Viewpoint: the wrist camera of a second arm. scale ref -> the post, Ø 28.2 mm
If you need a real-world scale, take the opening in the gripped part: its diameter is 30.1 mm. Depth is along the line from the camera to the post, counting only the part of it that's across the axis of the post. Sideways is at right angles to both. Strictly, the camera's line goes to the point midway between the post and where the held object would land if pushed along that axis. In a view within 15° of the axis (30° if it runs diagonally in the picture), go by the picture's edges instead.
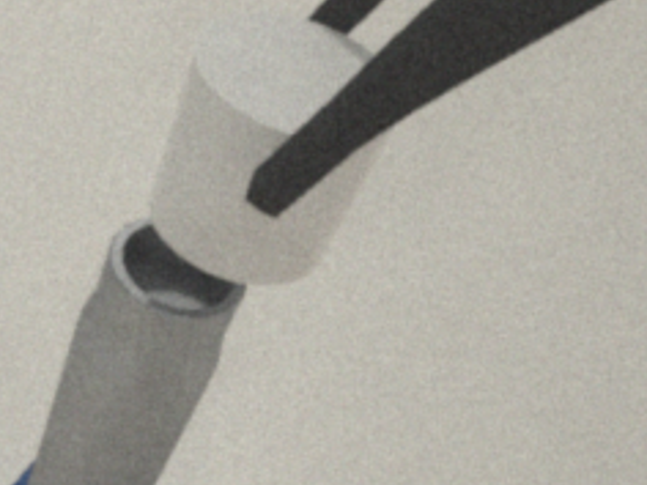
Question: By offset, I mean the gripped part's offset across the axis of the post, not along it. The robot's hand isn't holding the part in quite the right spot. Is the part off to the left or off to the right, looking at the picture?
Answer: It's off to the right.

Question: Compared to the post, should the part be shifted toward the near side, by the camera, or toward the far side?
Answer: Toward the far side, 1.9 mm.

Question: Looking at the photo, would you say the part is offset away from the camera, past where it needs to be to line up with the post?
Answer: No

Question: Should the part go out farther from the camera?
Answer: Yes
